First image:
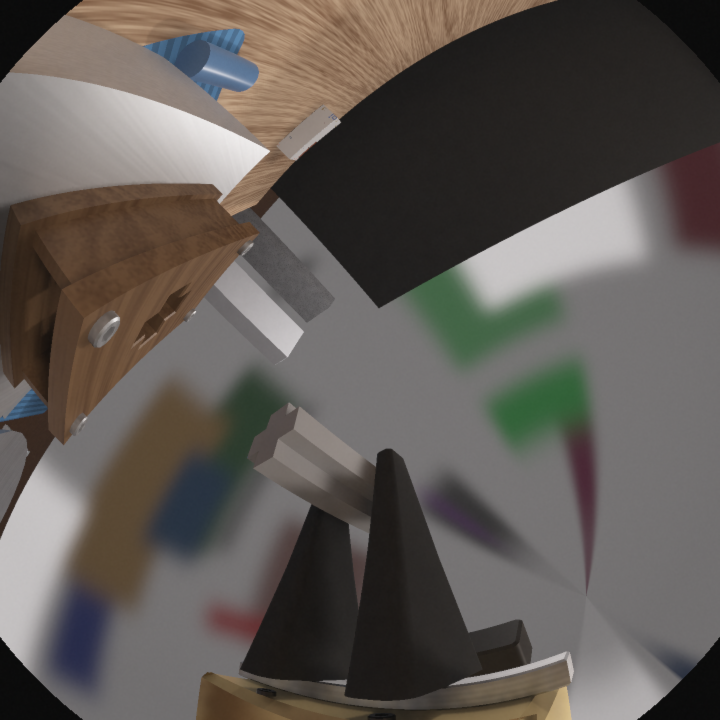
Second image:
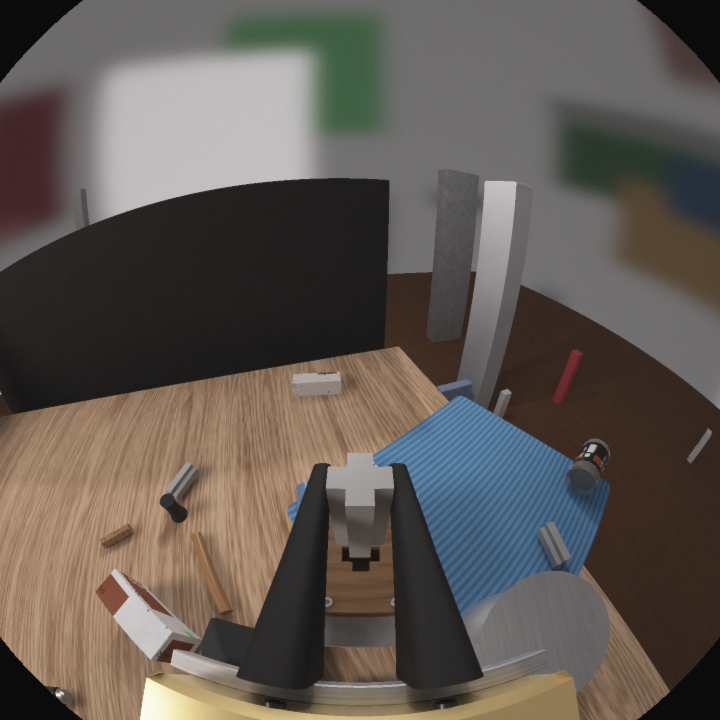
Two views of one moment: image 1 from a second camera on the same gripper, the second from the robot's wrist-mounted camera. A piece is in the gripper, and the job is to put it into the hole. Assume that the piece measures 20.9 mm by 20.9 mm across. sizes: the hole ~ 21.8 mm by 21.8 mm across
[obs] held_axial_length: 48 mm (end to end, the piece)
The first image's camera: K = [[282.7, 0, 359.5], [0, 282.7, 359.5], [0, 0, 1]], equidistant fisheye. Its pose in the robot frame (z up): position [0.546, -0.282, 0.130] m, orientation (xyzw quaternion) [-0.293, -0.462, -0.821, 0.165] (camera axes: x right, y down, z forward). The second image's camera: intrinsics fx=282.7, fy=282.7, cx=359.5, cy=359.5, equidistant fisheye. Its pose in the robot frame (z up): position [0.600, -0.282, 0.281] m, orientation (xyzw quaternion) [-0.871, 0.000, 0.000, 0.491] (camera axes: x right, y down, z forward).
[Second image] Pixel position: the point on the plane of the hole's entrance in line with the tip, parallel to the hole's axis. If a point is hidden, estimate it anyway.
(359, 564)
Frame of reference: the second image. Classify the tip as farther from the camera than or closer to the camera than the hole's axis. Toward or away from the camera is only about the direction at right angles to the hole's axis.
closer
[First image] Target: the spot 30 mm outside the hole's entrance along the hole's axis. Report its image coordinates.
(240, 390)
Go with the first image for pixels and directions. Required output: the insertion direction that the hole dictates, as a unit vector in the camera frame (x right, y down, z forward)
[-0.63, -0.66, -0.40]
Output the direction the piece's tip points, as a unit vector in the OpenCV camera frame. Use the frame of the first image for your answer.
[-0.63, -0.66, -0.40]
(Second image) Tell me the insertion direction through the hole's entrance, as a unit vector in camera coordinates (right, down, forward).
[0.00, 0.85, 0.52]
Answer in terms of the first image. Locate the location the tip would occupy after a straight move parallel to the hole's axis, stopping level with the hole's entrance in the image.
(149, 325)
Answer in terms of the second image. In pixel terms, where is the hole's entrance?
(361, 554)
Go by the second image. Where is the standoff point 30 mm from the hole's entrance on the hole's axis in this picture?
(361, 535)
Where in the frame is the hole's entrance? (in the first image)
(162, 316)
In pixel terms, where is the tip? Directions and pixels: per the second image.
(359, 536)
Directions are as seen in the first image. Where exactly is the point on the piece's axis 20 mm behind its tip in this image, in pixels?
(321, 469)
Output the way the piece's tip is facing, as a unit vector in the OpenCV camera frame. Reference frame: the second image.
[0.00, 0.85, 0.52]
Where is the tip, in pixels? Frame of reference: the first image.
(271, 433)
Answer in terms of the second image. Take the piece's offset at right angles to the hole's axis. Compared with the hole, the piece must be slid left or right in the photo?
Right
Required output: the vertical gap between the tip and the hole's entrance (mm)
43.4
